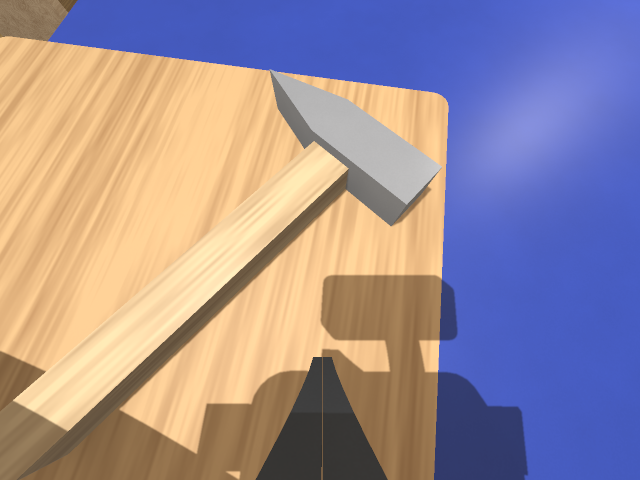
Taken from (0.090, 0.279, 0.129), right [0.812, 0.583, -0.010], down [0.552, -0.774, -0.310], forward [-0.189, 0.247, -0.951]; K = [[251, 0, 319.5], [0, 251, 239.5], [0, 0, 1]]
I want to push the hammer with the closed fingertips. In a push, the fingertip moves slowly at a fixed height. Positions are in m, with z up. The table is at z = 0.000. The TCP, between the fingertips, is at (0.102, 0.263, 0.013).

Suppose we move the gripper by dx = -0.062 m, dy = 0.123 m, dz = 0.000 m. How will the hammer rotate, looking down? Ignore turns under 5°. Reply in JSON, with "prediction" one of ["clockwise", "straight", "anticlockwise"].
{"prediction": "anticlockwise"}

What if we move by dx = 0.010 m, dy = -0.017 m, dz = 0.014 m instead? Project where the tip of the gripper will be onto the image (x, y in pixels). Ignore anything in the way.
(315, 445)

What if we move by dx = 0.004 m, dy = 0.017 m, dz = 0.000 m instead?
(354, 343)

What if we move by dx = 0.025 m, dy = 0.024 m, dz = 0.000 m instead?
(403, 359)

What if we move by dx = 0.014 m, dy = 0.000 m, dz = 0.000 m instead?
(351, 395)
